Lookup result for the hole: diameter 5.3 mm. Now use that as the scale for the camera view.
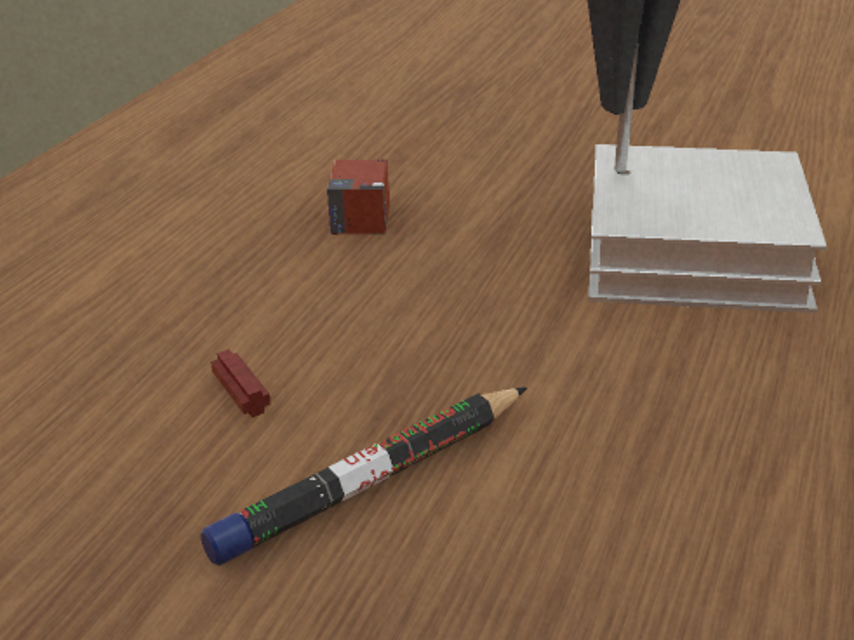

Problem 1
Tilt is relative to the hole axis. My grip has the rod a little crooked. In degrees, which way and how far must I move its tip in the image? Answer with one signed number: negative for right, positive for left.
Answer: -2°
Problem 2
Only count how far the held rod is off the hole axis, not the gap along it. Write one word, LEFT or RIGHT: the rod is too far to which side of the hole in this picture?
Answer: LEFT
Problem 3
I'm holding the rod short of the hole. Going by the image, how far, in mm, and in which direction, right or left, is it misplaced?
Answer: 1.6 mm, left
